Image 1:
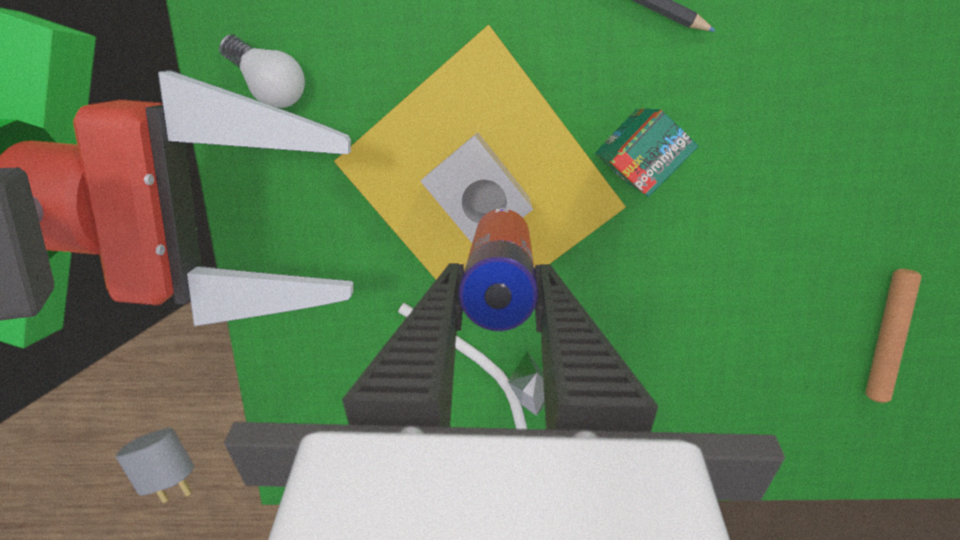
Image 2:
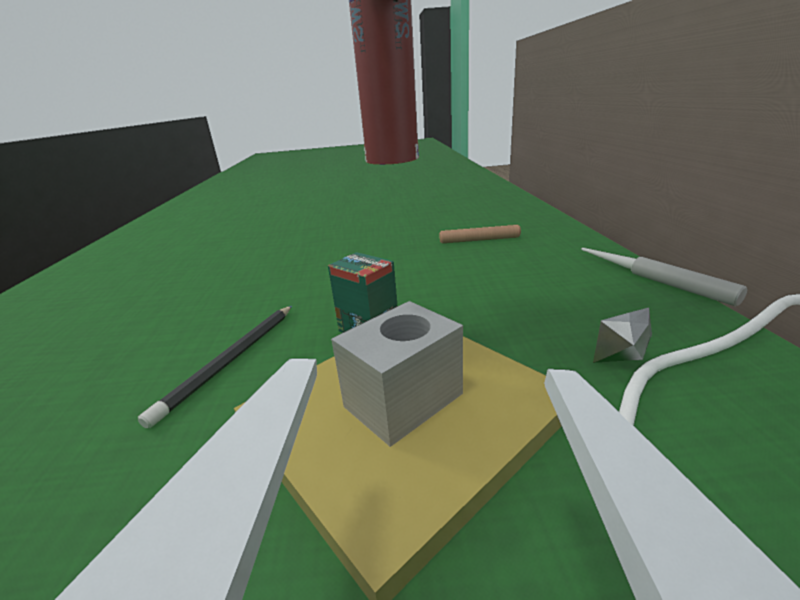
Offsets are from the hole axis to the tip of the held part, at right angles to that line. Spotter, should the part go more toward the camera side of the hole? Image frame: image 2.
Yes

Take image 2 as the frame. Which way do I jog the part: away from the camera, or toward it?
toward

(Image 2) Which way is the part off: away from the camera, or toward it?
away
